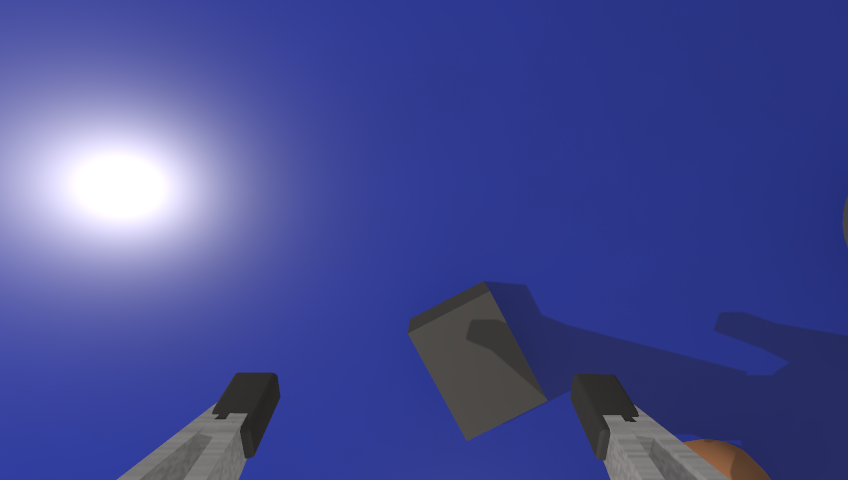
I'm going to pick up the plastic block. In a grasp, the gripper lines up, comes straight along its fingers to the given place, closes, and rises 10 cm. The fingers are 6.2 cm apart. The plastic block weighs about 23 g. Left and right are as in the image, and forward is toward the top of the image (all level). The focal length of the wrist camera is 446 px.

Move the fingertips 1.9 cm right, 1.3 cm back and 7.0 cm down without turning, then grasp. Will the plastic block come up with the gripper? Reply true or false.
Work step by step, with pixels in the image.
Open fingertips: (393, 340) and (560, 341)
Their height above the table: 0.8 cm
Way in: clear.
The fingers overlap it by 1.1 cm from their tips.
Width at the pads: 3.8 cm
Once gripped, the pads press on it about 20° from head-on.
Weight: about 23 g
Center of mass: (475, 358)
The pads can hold that.
Answer: true
